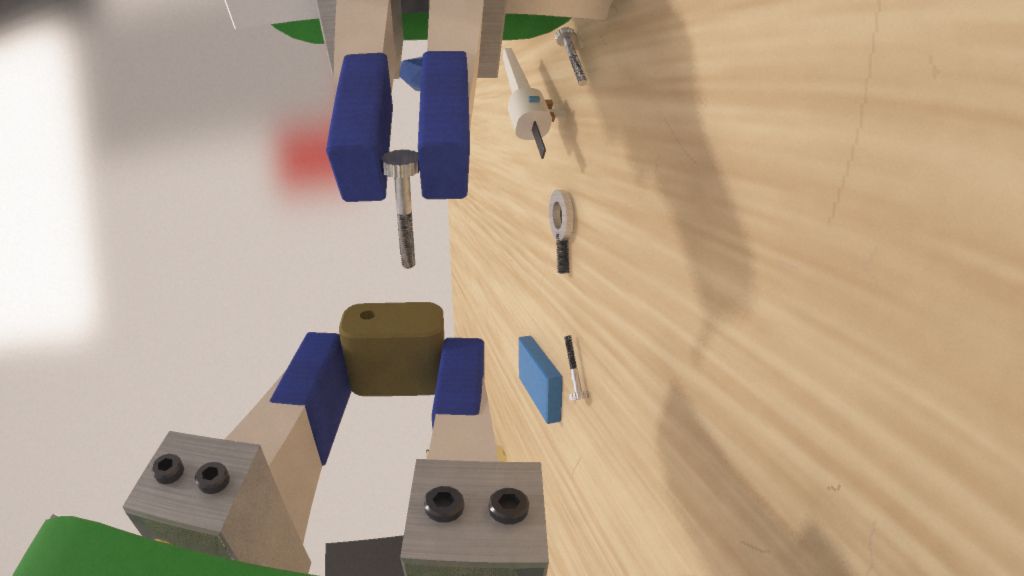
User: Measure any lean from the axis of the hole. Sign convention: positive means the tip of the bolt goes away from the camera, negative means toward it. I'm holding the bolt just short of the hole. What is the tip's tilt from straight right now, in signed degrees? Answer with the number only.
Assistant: 7
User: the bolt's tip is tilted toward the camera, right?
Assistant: no
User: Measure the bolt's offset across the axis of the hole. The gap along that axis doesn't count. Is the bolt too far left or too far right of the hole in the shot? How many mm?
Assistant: Right, 10 mm
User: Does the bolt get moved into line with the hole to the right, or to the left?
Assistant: left
